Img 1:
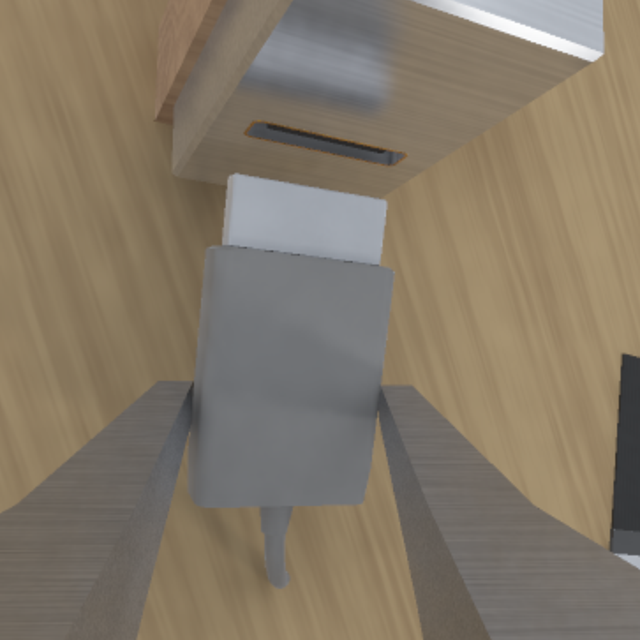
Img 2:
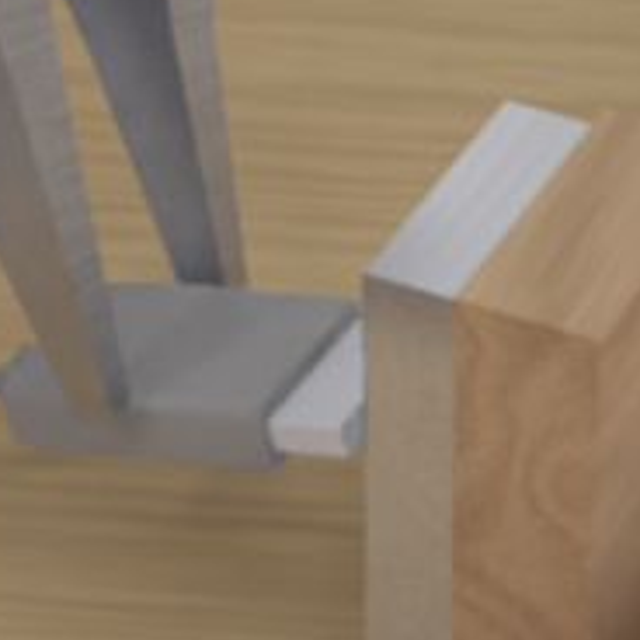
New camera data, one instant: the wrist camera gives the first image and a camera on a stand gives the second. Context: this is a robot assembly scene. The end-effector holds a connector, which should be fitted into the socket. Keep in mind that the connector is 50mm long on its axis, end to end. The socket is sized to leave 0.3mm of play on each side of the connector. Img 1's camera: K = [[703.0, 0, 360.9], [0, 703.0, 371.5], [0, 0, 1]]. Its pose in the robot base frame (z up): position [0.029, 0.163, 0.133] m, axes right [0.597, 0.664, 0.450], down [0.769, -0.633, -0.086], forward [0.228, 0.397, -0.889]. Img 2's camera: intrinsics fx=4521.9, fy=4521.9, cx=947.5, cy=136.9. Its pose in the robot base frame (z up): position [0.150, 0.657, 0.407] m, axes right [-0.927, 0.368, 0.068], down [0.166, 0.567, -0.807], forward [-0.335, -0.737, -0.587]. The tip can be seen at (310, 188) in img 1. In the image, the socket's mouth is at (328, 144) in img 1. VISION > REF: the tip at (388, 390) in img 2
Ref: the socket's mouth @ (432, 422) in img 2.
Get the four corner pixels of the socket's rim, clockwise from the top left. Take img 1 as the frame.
(256, 120), (406, 154), (391, 165), (245, 134)
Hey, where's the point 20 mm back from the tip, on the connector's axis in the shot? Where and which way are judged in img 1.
(296, 316)
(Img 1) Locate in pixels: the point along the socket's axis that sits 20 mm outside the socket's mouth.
(326, 268)
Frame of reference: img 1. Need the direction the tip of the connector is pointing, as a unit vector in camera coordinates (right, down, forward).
[0.12, -0.99, -0.12]
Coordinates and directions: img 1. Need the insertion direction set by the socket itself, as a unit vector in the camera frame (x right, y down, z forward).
[0.01, -0.99, 0.10]
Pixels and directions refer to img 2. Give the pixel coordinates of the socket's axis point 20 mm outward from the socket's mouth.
(292, 379)
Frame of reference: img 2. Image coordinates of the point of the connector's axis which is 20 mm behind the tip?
(254, 378)
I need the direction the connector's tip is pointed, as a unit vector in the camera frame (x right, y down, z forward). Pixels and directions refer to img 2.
[0.92, 0.05, -0.39]
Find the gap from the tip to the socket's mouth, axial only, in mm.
7.8
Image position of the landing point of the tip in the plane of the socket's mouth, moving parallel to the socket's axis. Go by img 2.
(442, 406)
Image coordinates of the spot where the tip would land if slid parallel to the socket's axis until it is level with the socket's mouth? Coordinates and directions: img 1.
(311, 140)
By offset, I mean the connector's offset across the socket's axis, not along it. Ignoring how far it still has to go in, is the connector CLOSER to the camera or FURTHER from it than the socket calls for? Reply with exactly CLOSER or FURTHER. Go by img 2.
FURTHER
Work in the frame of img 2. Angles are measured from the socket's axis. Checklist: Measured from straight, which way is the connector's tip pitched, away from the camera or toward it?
The tip is pitched 10° toward the camera.
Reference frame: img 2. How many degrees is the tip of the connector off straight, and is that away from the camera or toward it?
10°, toward the camera
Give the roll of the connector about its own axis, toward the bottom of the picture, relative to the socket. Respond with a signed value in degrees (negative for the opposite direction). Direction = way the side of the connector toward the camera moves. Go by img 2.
-2
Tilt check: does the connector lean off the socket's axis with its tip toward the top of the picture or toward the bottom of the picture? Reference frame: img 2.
up
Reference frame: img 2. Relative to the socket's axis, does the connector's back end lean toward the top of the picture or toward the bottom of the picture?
down
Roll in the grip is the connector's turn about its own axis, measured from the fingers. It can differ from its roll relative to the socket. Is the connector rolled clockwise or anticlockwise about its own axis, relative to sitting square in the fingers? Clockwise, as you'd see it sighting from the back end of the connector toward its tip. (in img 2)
clockwise
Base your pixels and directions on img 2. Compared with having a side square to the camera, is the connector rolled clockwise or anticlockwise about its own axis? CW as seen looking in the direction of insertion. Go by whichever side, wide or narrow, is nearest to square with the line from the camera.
clockwise
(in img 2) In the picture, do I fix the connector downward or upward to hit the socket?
Fix it downward in the picture.
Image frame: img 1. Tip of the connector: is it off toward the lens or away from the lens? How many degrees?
Toward the lens, 13°
